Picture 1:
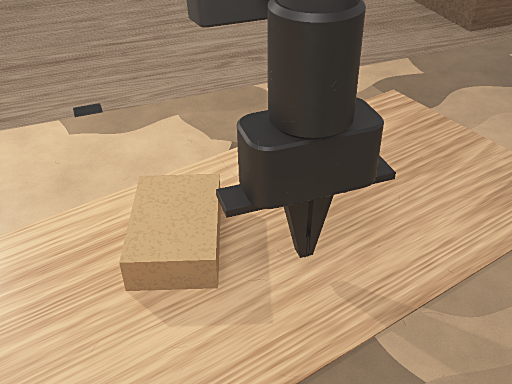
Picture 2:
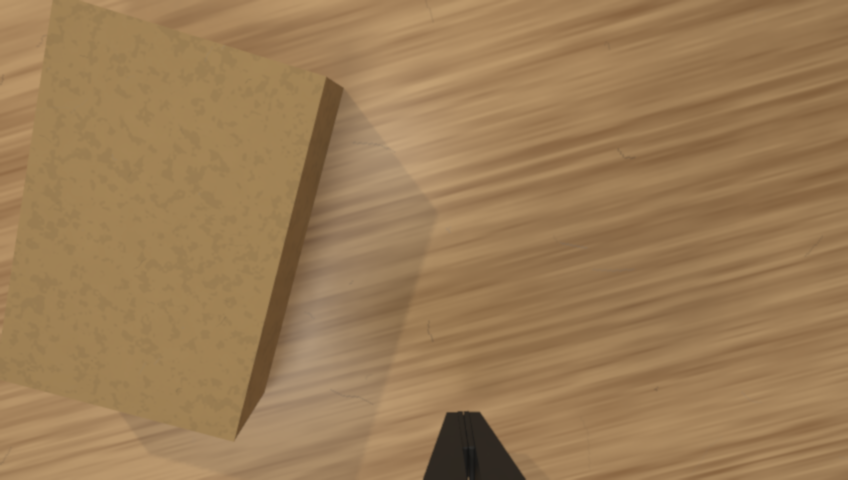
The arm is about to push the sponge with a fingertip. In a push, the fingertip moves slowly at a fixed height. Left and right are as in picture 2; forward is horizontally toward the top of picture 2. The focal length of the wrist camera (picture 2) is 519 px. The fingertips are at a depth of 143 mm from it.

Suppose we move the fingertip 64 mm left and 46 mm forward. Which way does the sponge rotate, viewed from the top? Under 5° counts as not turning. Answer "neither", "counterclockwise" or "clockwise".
neither
